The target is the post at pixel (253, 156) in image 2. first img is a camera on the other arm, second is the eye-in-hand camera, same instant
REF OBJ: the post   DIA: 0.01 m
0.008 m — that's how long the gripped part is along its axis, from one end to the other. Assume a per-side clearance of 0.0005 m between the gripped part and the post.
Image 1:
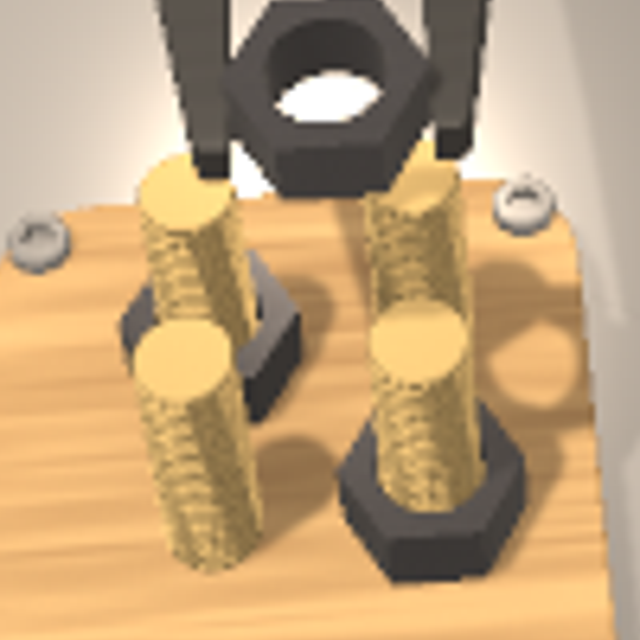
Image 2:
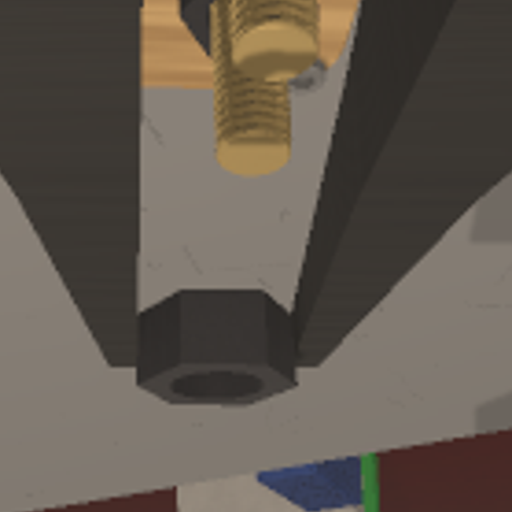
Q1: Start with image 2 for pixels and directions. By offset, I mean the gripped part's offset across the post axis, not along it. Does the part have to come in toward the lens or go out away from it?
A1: out
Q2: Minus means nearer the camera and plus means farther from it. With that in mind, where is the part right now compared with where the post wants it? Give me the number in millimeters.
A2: -6.7 mm
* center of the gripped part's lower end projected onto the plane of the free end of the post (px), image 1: (352, 290)
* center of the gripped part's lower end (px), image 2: (215, 314)
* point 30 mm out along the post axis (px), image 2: (262, 379)
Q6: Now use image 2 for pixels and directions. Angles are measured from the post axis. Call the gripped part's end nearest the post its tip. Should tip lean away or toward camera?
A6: away
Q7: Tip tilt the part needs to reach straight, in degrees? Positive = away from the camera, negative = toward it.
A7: +5°
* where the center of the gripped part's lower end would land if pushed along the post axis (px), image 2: (210, 126)
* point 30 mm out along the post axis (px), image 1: (397, 133)
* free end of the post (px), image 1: (418, 339)
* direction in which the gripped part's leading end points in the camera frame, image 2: [-0.02, -0.99, 0.17]
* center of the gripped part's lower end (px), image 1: (332, 124)
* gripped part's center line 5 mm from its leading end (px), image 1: (328, 92)
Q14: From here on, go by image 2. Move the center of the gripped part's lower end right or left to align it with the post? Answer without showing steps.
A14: right
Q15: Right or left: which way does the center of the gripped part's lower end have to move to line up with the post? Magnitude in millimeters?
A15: right, 5.2 mm
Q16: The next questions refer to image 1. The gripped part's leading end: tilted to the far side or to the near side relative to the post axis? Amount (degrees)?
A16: far side, 5 deg
